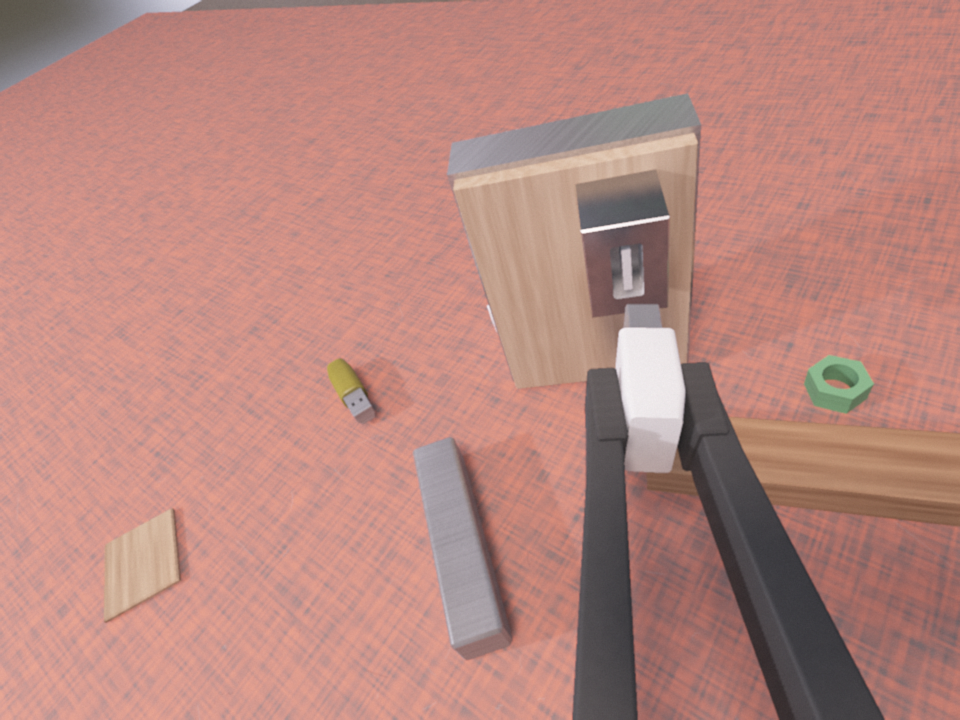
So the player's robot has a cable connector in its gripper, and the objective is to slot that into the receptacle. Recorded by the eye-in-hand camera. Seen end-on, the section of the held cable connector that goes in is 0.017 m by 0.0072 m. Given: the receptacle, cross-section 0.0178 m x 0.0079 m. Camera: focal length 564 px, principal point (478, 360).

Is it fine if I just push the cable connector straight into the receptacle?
Not yet. Tilt the cable connector's back end 3° right and 7° farther from the camera, pivoting on its leading end. Twist it 8° counterclockwise, as seen from its back end. Then slide it straight in.
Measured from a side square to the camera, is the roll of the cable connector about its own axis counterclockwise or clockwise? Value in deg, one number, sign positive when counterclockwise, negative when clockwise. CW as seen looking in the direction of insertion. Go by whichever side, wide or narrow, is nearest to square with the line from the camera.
-10
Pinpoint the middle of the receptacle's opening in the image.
(627, 272)
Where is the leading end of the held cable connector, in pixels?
(638, 332)
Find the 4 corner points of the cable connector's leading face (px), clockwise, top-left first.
(625, 303), (659, 303), (650, 358), (620, 358)
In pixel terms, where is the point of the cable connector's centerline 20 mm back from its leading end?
(645, 395)
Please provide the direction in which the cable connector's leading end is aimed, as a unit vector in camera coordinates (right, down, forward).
[0.13, -0.69, 0.71]
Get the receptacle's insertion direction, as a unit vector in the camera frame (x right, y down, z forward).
[0.05, -0.76, 0.65]
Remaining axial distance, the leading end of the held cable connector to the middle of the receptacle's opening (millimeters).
21.2 mm
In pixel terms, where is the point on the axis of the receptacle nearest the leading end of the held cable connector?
(638, 332)
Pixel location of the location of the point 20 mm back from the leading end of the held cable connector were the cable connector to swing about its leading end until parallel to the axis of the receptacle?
(651, 401)
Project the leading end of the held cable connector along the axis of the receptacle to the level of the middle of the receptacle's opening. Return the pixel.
(627, 272)
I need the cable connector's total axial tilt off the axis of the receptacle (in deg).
7
